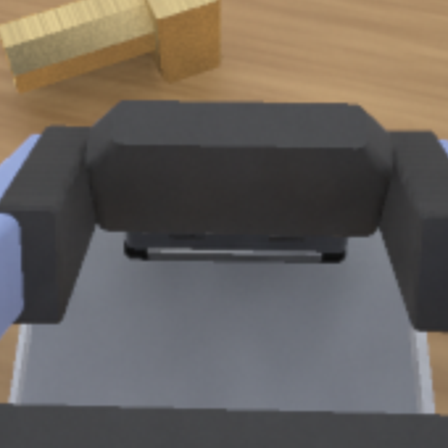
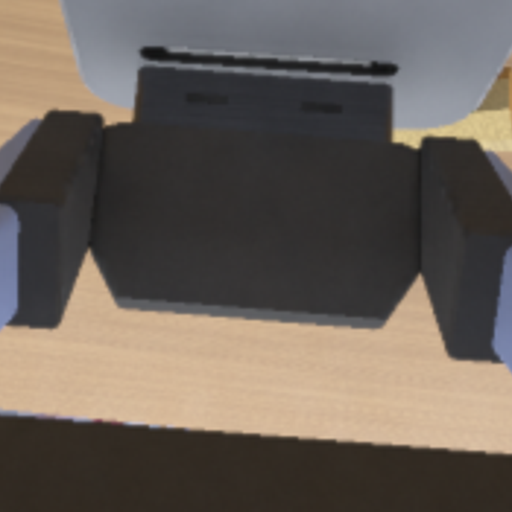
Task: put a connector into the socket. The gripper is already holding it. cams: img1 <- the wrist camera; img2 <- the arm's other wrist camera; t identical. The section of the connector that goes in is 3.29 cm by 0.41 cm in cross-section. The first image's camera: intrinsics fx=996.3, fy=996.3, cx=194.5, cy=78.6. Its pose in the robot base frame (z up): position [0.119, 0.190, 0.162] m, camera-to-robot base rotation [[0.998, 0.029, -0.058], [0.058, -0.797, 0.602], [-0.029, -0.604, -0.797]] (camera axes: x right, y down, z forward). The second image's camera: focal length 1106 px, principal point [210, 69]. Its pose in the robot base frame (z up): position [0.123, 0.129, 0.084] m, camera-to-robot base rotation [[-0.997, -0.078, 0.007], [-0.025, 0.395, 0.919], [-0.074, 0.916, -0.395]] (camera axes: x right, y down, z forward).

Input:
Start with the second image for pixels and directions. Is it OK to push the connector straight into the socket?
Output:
Yes. It's lined up and straight, so slide it straight in.
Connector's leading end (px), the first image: [236, 239]
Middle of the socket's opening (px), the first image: [234, 247]
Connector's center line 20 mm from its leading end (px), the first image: [237, 167]
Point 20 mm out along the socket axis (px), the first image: [234, 178]
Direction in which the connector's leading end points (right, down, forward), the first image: [0.02, 0.60, 0.80]
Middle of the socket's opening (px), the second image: [268, 61]
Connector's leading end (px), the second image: [265, 79]
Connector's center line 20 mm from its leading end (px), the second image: [255, 229]
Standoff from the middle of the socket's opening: 3 mm
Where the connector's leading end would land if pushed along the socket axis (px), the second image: [266, 62]
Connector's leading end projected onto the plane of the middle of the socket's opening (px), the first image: [236, 246]
